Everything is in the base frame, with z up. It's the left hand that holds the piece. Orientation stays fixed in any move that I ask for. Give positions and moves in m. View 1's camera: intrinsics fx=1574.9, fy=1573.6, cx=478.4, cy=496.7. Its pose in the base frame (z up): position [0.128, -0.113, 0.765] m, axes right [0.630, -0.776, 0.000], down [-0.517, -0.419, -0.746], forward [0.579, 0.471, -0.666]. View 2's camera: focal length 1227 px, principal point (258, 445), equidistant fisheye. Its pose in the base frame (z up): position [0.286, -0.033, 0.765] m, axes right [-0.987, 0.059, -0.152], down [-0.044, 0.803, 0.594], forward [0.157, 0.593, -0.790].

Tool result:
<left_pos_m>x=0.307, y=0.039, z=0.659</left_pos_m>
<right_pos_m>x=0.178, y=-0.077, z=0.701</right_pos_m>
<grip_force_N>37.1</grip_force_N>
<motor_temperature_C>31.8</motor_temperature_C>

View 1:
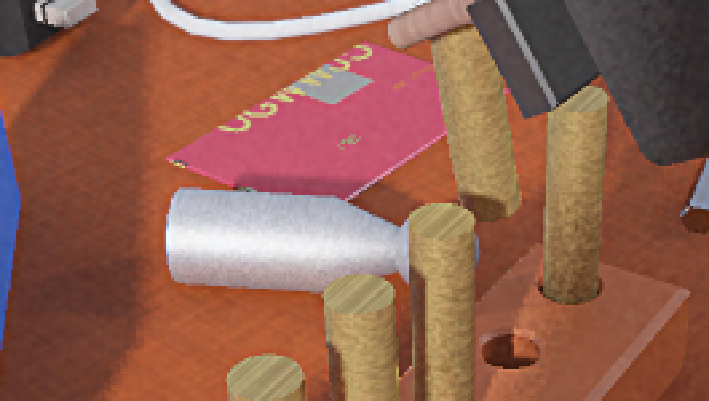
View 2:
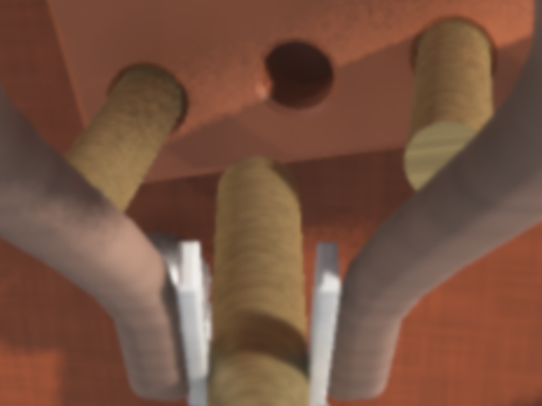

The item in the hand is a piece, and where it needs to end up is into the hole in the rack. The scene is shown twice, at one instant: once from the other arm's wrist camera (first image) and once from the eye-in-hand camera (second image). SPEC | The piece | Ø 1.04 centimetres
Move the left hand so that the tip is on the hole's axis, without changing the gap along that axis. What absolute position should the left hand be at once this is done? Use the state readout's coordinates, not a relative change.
x=0.305, y=0.033, z=0.659

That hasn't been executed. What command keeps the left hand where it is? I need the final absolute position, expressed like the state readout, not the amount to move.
x=0.307, y=0.039, z=0.659

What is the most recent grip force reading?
37.1 N
